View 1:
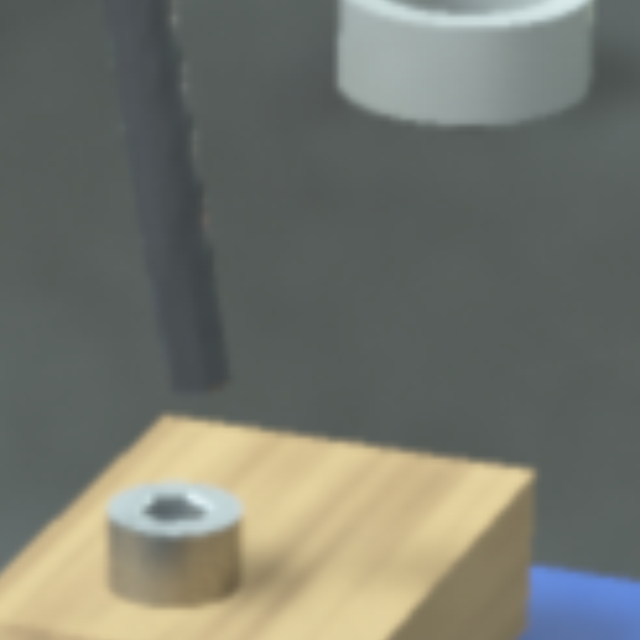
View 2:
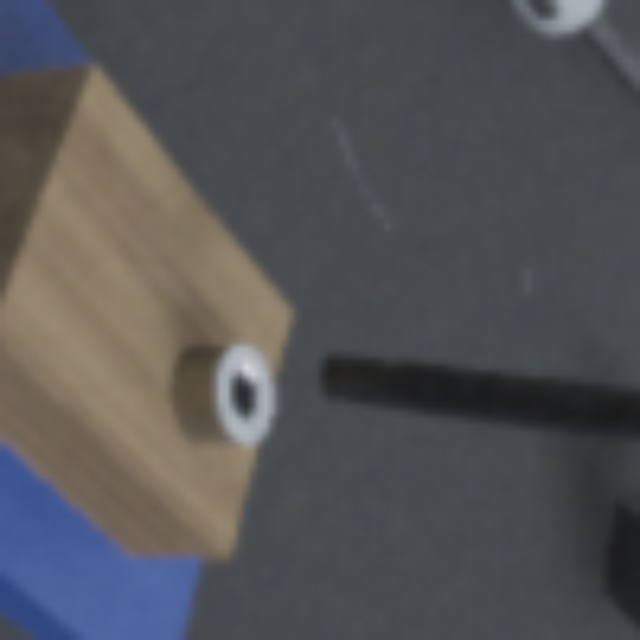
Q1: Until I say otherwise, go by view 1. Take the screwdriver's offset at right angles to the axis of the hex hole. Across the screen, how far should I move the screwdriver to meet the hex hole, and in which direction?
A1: 2 mm to the left
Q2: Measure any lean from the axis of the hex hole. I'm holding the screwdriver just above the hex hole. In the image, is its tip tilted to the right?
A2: Yes
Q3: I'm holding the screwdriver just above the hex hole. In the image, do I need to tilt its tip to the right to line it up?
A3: No
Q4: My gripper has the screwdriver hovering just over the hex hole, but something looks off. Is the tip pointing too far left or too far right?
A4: Too far right.
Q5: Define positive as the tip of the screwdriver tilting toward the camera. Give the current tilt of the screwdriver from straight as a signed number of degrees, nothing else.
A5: 4
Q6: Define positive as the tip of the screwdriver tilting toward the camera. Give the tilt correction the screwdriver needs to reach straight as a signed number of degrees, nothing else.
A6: -4
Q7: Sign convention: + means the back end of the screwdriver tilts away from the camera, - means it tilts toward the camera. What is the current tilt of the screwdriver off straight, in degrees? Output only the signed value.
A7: +4
